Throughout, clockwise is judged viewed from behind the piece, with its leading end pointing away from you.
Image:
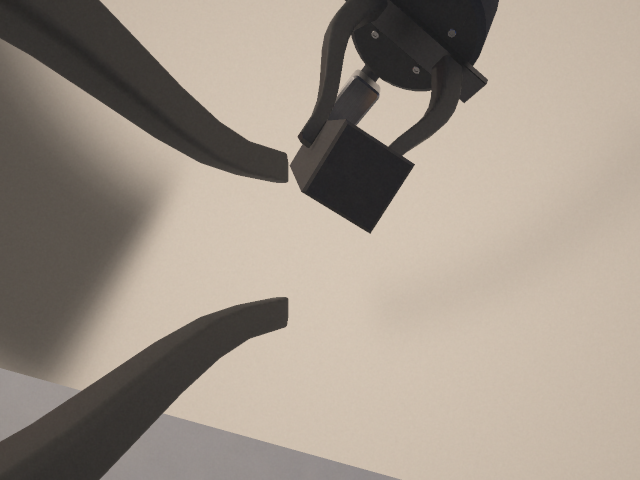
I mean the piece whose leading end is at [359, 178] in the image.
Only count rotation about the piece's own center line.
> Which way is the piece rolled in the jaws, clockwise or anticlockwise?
Clockwise
